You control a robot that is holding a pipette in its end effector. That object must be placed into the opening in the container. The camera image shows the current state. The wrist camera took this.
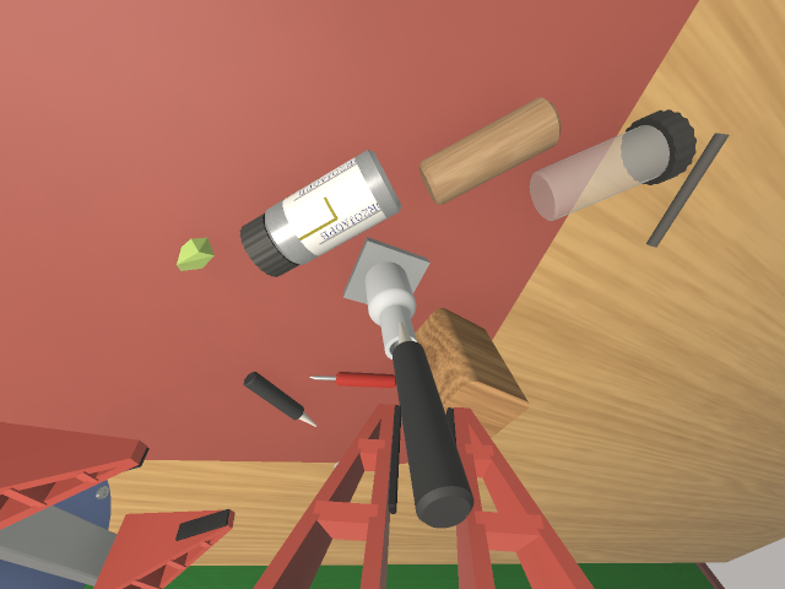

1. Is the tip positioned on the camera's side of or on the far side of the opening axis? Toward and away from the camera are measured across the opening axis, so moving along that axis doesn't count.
camera's side
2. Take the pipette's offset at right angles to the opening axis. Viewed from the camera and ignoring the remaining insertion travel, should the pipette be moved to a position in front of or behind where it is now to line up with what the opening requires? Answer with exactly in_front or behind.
behind
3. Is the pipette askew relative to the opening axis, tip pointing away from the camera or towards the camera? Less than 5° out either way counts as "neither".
away
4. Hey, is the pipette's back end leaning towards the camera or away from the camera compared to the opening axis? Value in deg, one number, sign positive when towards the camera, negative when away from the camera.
+11
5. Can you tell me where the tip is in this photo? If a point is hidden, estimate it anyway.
(400, 323)
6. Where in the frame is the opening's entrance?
(401, 348)
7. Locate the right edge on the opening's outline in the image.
(413, 345)
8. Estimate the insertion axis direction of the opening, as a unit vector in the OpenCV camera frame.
[-0.15, -0.54, 0.83]
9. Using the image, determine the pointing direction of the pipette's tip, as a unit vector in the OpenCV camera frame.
[-0.10, -0.37, 0.92]
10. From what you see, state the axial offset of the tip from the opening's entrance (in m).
0.0012 m
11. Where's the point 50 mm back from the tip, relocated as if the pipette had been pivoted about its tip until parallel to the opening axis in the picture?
(432, 450)
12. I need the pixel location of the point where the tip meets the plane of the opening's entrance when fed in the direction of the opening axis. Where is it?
(400, 321)
